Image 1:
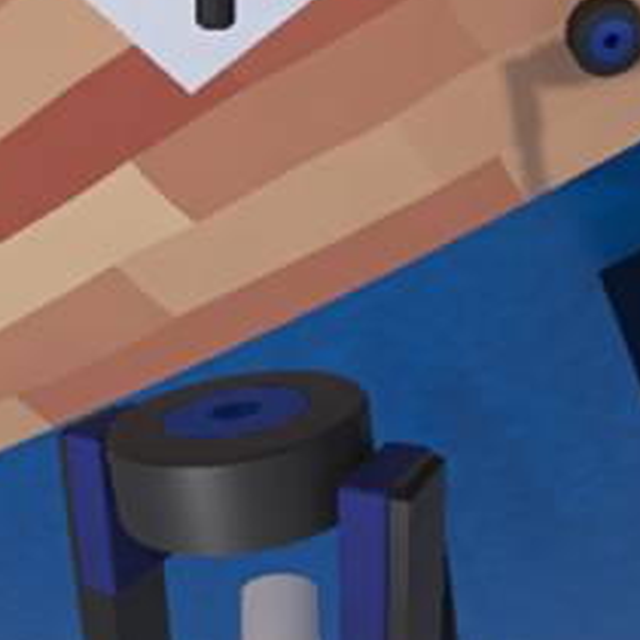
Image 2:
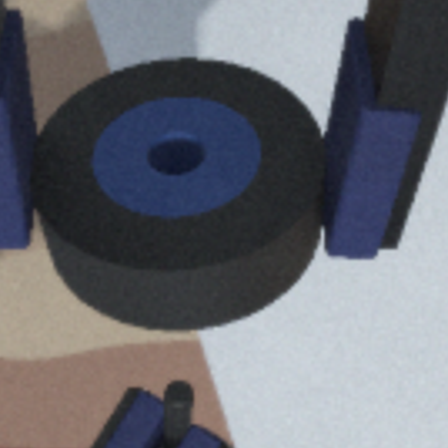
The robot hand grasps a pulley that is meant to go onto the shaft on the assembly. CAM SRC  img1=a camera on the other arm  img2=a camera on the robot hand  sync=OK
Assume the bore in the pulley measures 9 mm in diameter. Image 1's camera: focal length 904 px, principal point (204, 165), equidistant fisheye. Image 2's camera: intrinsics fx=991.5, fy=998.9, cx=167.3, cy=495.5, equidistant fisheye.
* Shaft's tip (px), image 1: (215, 28)
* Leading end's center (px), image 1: (234, 410)
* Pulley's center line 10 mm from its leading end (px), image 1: (244, 464)
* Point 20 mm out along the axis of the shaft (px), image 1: (215, 151)
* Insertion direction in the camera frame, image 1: [0.00, -1.00, 0.02]
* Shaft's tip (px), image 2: (179, 392)
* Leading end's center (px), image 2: (183, 220)
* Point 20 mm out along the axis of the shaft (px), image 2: (181, 354)
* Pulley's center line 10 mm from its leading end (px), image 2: (179, 178)
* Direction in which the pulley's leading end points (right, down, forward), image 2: [0.09, 0.42, 0.90]
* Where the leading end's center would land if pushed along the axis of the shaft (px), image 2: (175, 373)
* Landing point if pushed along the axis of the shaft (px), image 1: (235, 31)

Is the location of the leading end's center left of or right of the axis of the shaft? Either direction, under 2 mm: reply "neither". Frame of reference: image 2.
neither

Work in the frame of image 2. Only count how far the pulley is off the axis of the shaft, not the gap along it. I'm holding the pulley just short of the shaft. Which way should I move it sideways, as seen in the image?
Right.

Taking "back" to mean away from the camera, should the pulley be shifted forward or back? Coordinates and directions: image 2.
forward

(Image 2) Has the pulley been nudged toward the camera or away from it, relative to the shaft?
Away from it

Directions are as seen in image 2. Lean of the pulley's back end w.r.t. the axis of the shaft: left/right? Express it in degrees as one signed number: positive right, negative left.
-6

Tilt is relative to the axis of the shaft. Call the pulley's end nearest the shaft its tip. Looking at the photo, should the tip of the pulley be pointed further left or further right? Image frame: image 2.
It should be pointed further left.

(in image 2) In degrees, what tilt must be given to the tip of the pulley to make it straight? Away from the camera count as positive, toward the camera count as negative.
+8°

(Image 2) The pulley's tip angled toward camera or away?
toward
